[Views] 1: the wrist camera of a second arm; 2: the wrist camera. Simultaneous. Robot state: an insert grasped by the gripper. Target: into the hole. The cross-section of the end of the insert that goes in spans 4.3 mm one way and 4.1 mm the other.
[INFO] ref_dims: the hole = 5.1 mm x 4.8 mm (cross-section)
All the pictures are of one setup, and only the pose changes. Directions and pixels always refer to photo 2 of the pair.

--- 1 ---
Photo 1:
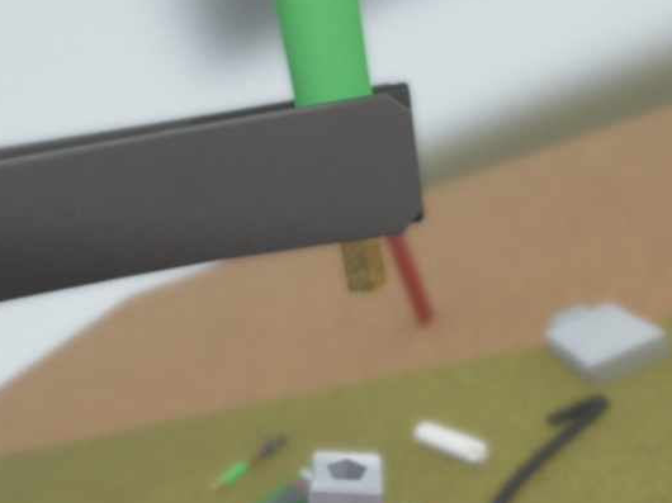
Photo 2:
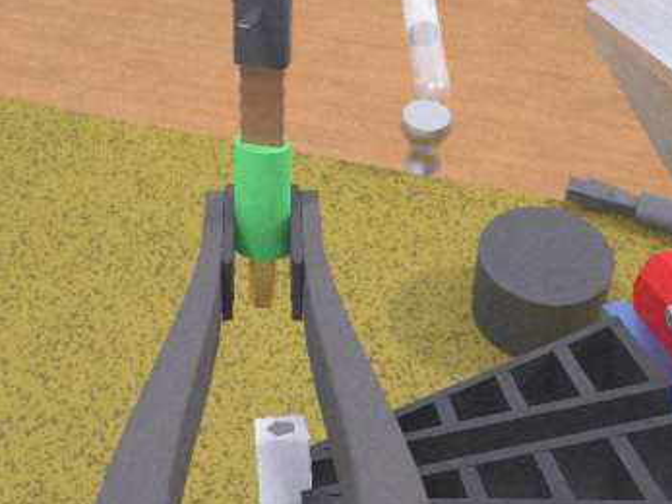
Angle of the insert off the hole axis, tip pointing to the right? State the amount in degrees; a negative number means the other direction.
-3

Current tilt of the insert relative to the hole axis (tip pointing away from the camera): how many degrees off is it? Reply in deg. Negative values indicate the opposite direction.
13
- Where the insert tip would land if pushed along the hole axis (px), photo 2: [270, 426]

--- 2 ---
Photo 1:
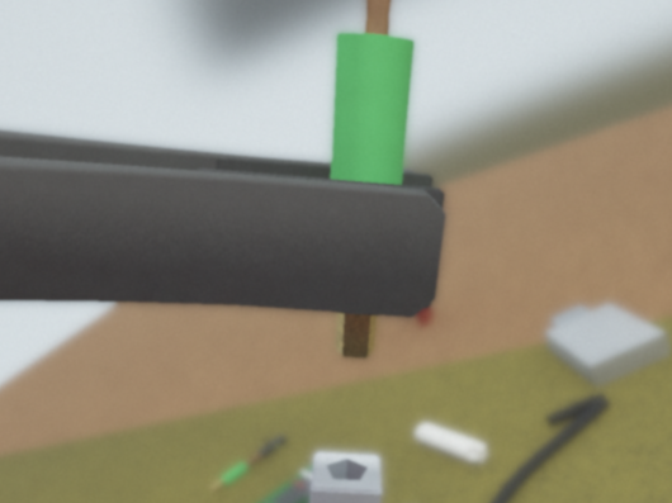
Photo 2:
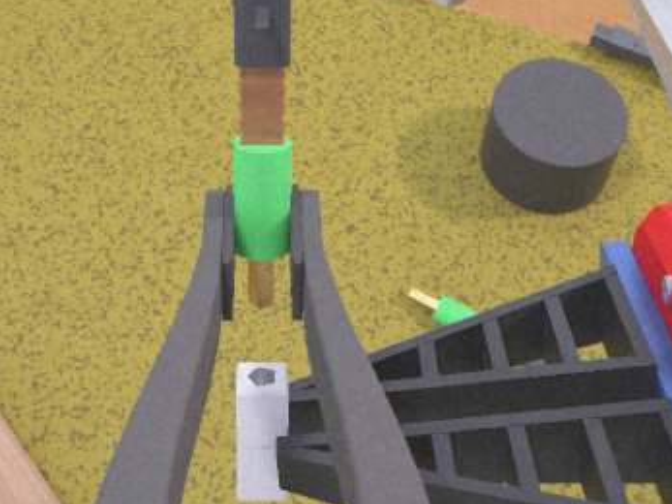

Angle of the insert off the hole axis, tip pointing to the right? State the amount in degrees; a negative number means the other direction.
0

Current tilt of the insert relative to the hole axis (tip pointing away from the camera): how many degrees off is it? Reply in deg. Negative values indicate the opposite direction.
0
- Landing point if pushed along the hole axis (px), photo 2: [262, 376]

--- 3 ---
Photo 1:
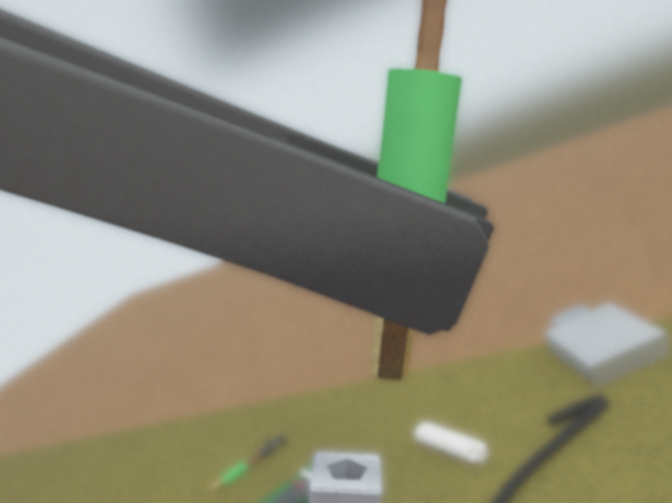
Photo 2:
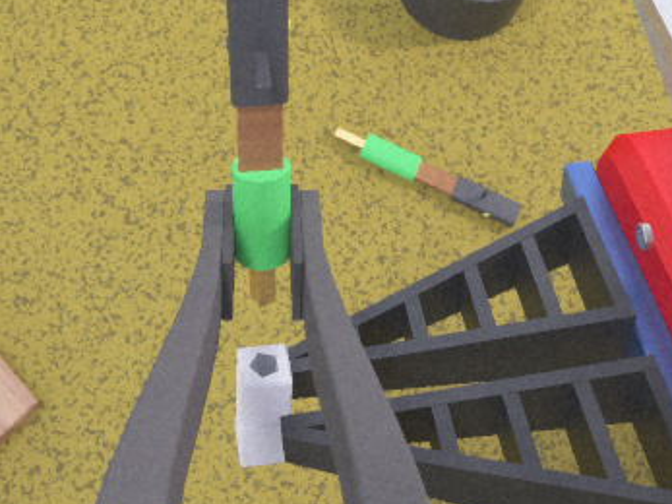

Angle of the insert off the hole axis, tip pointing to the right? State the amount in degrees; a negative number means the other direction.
2

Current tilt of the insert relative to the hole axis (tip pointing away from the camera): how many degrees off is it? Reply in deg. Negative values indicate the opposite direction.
-1
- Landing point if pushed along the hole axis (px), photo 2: [261, 345]

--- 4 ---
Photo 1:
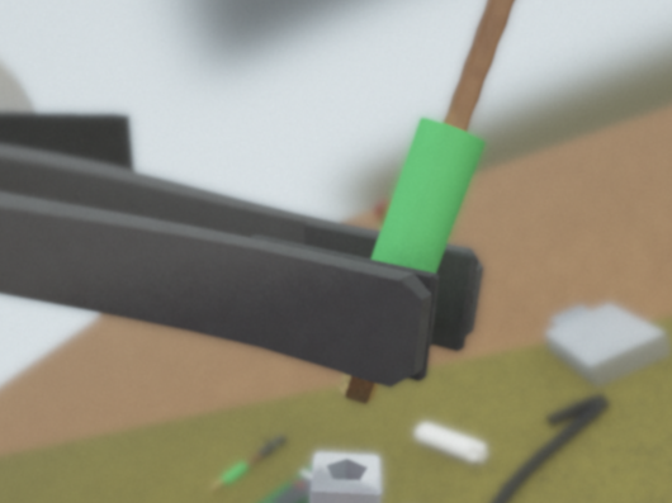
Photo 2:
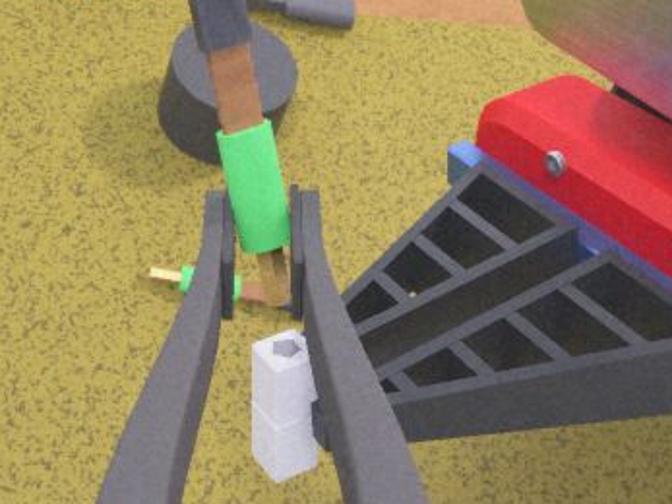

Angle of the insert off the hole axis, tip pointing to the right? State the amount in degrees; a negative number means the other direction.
11

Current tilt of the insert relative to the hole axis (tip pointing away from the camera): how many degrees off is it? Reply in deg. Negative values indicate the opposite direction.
-11
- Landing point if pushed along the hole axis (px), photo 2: [279, 348]
